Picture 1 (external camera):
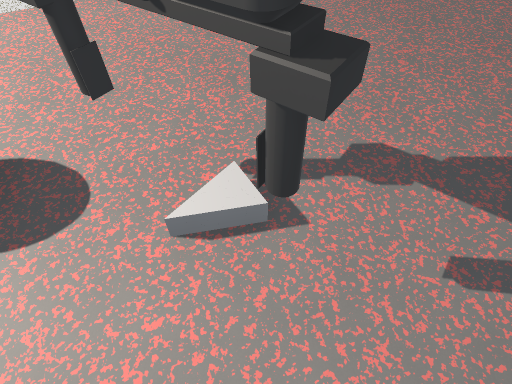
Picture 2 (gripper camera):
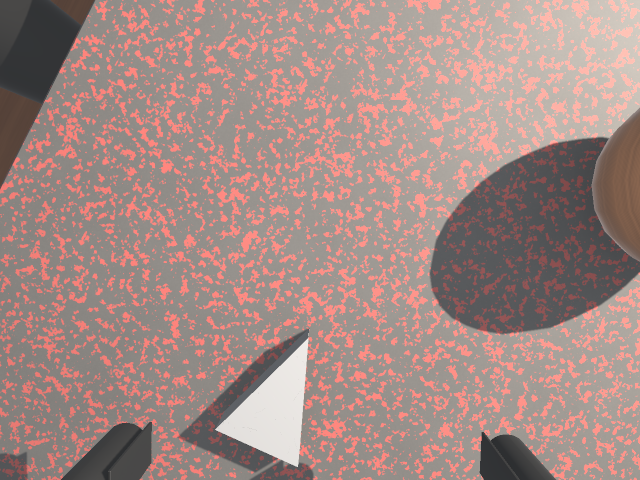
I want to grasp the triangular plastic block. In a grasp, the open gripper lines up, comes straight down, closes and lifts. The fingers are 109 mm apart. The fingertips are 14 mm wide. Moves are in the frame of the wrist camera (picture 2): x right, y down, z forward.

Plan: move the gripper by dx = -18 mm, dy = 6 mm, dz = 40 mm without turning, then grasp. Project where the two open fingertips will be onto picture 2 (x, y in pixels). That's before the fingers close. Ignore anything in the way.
(148, 411) and (403, 419)

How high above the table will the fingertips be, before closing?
20 mm

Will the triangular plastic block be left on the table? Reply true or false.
true
